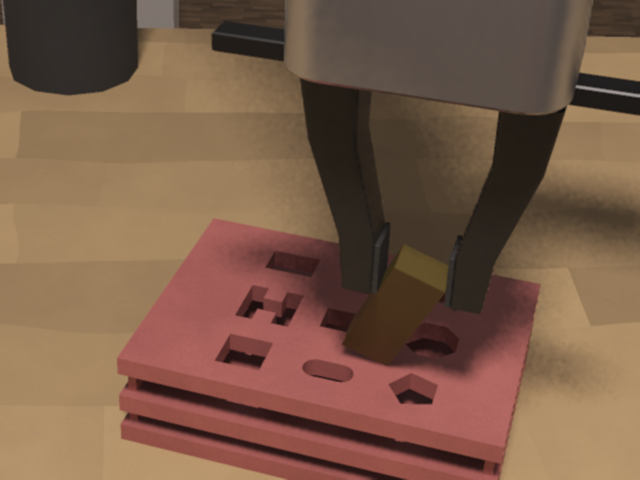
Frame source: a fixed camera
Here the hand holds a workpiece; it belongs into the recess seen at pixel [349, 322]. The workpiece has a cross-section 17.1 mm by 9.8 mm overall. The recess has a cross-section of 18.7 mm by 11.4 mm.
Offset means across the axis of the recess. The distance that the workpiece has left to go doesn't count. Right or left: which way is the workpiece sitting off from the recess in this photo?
right
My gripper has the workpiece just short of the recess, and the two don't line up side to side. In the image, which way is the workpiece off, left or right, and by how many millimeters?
Right, 7.3 mm
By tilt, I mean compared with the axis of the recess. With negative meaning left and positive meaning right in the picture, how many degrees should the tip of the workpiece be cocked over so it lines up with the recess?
15.9°
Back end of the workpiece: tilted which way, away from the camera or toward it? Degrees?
Toward the camera, 22.7°
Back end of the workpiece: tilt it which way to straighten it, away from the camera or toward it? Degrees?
Away from the camera, 22.7°
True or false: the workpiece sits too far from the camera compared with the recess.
False
